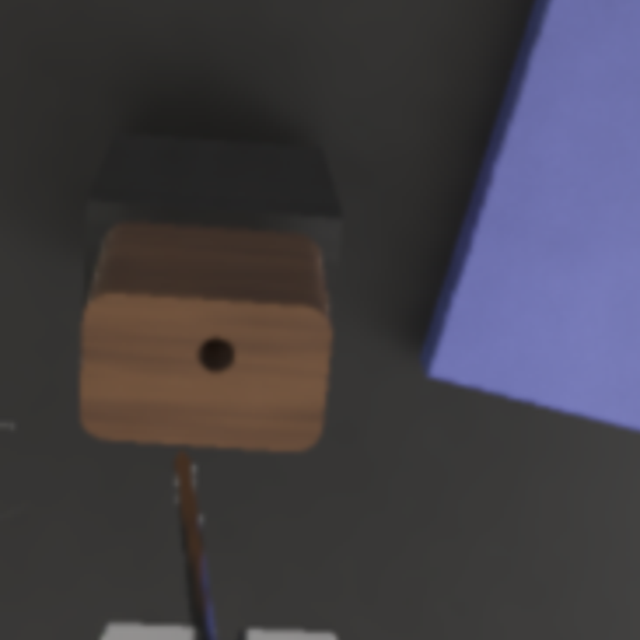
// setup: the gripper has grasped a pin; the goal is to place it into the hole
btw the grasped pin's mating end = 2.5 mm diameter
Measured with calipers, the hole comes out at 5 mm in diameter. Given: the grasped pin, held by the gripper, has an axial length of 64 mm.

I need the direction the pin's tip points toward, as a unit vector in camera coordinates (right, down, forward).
[-0.09, -0.37, 0.93]

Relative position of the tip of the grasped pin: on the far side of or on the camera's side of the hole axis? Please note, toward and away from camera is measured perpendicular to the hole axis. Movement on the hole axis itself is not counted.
Far side

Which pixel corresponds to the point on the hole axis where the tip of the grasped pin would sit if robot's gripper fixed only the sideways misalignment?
(215,377)

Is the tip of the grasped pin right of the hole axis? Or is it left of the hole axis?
Left

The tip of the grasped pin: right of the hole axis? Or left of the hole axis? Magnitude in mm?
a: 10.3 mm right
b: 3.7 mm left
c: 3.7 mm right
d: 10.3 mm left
b

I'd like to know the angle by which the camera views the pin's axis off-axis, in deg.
27.6°

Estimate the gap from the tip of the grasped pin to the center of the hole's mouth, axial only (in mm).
7.2 mm

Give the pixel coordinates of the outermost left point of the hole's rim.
(197,353)

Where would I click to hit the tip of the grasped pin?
(181,450)

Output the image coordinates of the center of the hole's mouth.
(216,355)

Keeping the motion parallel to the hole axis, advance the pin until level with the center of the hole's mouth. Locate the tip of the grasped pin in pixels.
(183,426)
